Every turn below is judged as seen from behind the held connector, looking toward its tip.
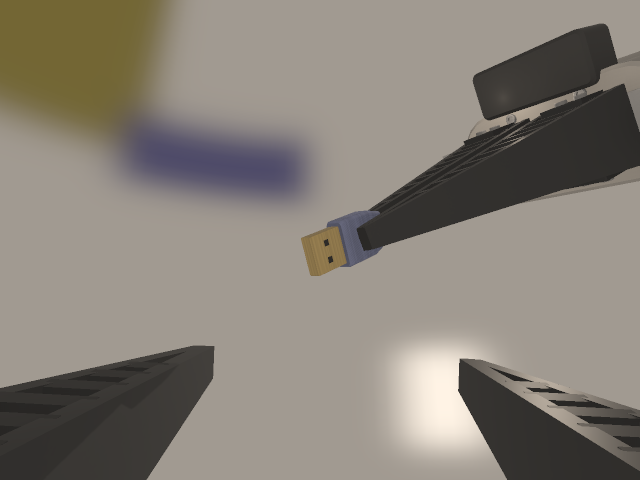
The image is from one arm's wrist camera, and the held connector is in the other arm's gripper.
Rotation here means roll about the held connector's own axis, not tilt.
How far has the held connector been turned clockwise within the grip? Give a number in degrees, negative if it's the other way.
-8
